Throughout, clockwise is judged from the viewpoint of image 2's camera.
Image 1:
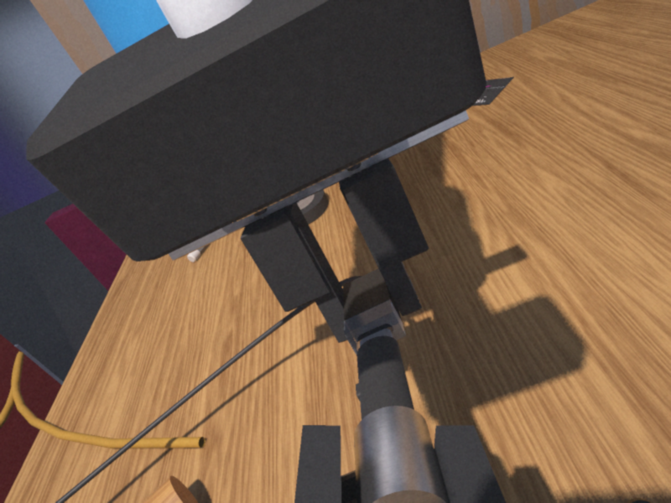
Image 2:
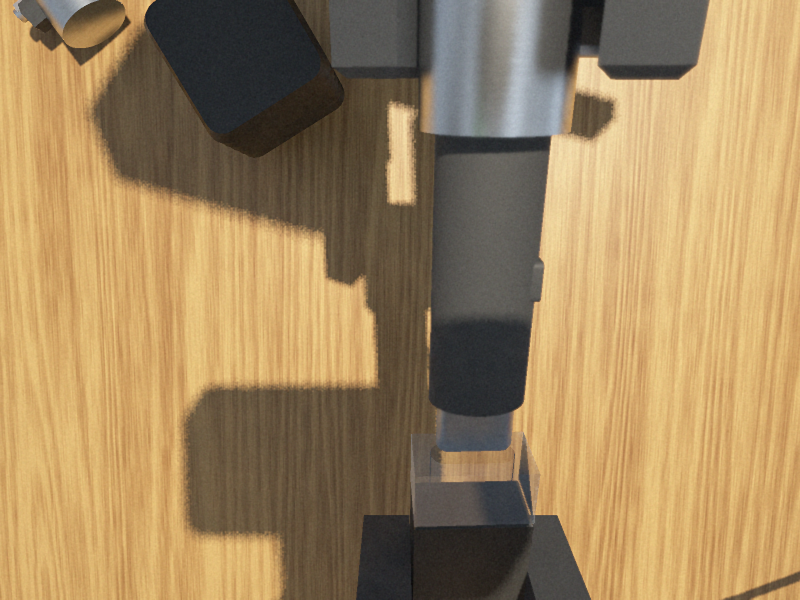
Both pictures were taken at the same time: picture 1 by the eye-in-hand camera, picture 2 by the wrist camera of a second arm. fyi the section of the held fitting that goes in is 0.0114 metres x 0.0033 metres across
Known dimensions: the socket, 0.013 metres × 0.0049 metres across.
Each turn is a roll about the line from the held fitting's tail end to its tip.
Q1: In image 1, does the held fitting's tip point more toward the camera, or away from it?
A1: away
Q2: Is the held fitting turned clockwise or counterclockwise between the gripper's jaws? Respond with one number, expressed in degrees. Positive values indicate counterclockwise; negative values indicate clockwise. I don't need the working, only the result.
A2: 28
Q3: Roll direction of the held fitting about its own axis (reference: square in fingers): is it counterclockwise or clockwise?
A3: counterclockwise
